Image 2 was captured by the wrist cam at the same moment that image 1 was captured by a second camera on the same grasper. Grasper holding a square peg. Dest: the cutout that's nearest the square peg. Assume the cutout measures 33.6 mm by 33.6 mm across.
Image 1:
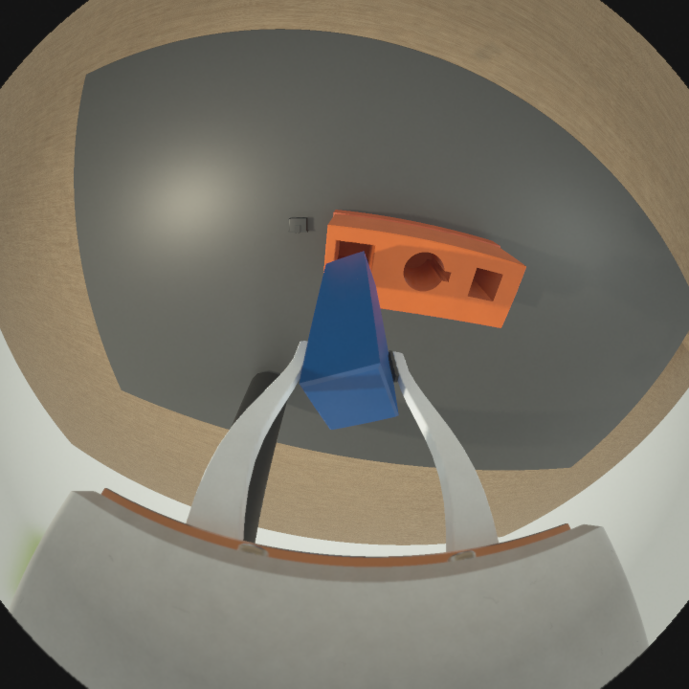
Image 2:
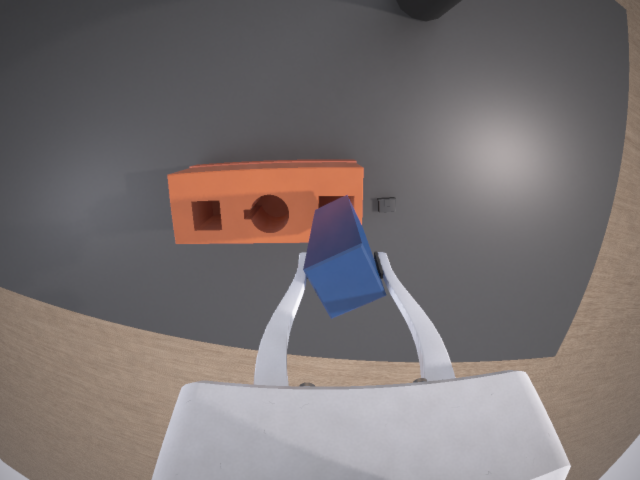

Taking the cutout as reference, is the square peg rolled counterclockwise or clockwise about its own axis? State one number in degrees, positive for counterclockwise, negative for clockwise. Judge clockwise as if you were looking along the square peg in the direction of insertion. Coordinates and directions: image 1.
26
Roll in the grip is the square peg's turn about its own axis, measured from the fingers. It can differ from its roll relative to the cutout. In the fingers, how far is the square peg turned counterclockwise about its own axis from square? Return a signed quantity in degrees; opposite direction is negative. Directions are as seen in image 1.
27
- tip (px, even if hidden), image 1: [351, 274]
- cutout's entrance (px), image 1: [353, 261]
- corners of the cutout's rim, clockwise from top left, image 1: [336, 240], [375, 245], [369, 280], [332, 276]
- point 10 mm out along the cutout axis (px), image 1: [353, 264]
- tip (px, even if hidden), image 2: [338, 217]
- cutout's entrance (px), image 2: [336, 213]
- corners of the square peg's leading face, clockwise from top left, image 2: [316, 210], [346, 196], [360, 224], [331, 238]
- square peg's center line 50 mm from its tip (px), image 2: [340, 234]
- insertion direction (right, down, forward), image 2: [-0.01, -0.33, 0.94]
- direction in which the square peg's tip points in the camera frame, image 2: [0.03, -0.32, 0.95]
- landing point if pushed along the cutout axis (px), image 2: [336, 210]
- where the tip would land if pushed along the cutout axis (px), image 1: [352, 263]
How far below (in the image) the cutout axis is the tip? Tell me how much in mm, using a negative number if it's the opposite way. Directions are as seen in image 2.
-2
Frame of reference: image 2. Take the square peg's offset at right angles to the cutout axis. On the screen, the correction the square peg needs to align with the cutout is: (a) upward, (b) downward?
(b) downward
